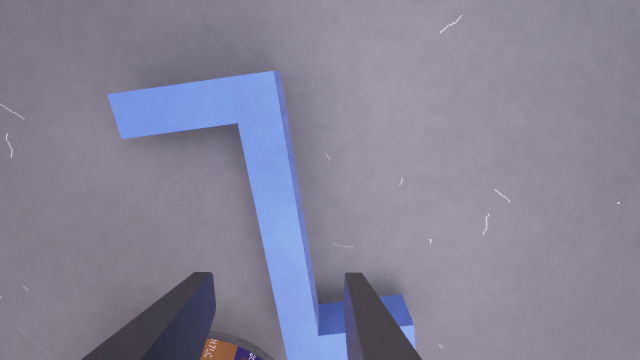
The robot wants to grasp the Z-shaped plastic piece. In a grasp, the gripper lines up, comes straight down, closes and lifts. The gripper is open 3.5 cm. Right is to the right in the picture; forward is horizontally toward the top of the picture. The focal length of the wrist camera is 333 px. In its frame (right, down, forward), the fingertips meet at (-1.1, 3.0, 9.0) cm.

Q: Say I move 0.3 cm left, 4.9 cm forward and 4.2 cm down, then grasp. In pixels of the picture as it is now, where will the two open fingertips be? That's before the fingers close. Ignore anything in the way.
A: (226, 92) and (328, 93)

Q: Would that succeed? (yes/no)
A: no

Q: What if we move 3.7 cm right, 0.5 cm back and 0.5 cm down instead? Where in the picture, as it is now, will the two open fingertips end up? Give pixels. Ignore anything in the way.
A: (349, 293) and (469, 293)

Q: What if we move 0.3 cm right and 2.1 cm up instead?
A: (199, 352) and (366, 352)
